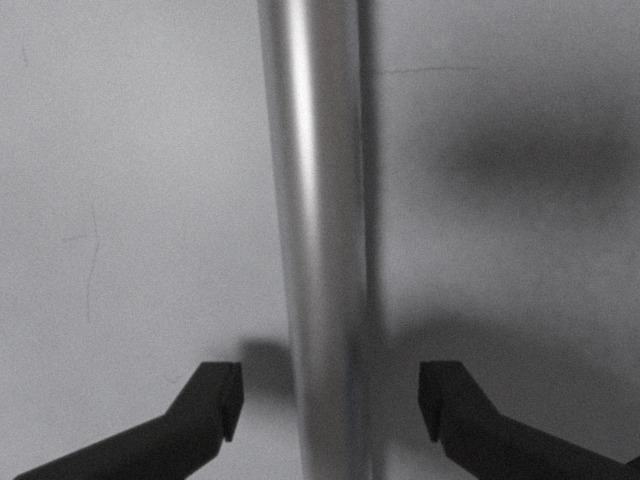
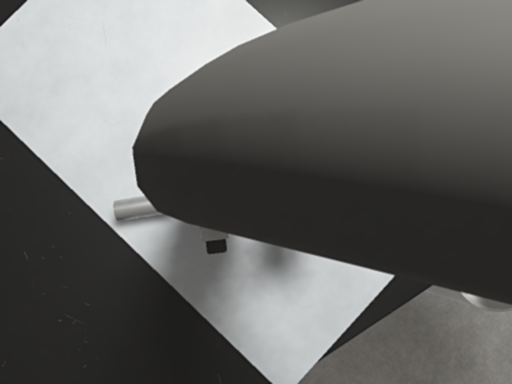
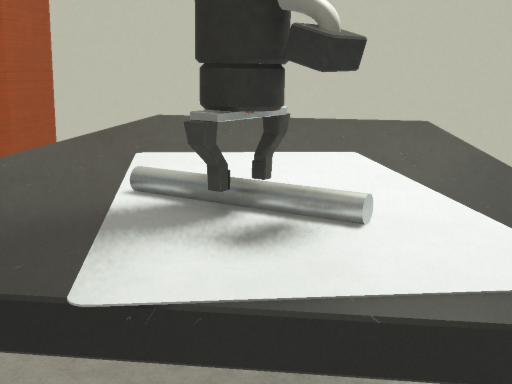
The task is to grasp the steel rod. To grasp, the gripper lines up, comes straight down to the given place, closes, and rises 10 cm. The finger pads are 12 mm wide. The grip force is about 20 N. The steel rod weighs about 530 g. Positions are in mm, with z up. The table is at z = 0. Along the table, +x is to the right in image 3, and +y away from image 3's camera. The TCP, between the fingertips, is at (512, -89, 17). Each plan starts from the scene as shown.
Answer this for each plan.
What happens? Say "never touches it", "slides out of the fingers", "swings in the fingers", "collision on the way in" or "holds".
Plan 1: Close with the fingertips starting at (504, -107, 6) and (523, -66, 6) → holds
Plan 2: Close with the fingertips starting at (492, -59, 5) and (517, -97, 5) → collision on the way in
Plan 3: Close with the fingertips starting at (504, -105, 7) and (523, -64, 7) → holds
